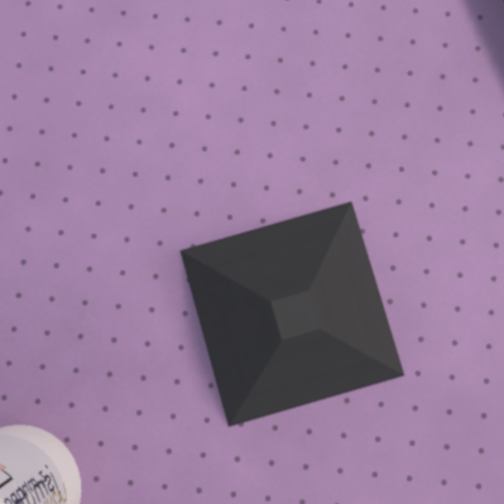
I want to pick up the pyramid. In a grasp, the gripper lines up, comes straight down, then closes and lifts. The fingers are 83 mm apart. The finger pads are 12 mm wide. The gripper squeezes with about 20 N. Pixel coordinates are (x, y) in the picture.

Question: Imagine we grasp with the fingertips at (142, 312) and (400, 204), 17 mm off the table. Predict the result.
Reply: It slips out of the fingers as they lift.
